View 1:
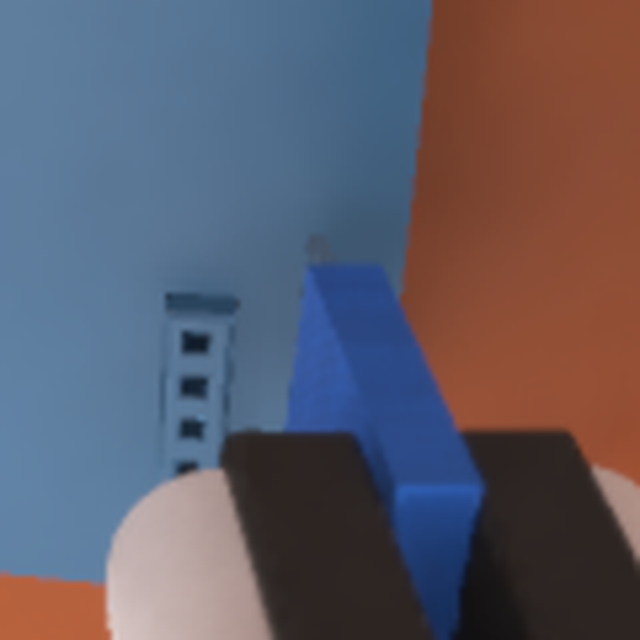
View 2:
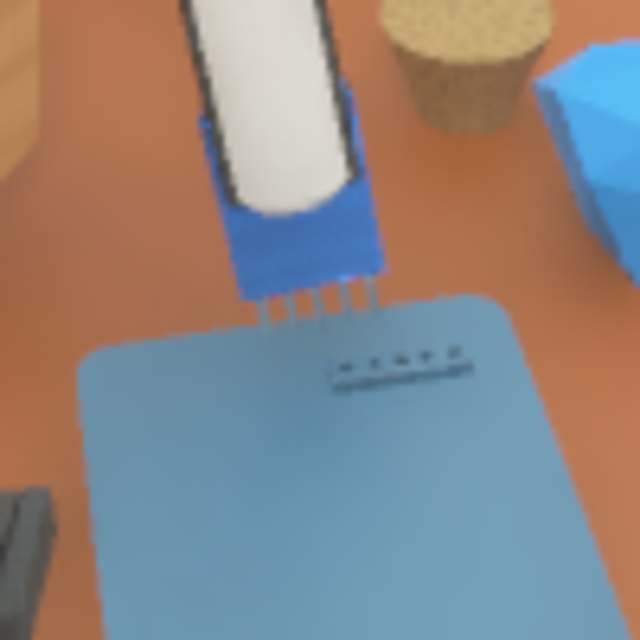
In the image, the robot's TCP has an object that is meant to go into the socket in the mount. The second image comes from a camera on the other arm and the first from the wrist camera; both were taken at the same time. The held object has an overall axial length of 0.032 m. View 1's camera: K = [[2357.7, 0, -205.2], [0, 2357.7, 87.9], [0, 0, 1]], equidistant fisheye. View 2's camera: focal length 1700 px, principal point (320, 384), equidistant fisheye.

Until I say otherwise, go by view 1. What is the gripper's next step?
Swing the object's back end 12.4 degrees left and 7.1 degrees away from the camera, pivoting on its tip. Turn it 2.8 degrees counterclockwise, as seen from its back end. Move the object 7 mm left and 9 mm away from the camera. Then guide it straight in.
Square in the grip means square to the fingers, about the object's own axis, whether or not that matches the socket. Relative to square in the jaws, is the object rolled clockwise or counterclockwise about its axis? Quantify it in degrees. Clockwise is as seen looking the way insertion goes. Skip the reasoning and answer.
0.0 degrees
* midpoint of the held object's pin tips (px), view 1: (303, 342)
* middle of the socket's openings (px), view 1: (191, 430)
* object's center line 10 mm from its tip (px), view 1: (334, 423)
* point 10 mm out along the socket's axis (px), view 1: (177, 528)
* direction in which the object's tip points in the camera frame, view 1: [0.01, -0.39, 0.92]
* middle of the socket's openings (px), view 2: (400, 358)
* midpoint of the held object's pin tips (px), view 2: (322, 326)
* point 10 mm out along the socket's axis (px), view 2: (400, 299)
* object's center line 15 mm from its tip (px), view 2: (300, 224)
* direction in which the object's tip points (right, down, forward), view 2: [0.18, 0.82, 0.53]
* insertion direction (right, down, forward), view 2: [0.03, 0.72, 0.70]
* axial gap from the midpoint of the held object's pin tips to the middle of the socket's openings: 1 mm
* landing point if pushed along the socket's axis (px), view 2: (323, 333)
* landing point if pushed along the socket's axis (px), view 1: (304, 331)
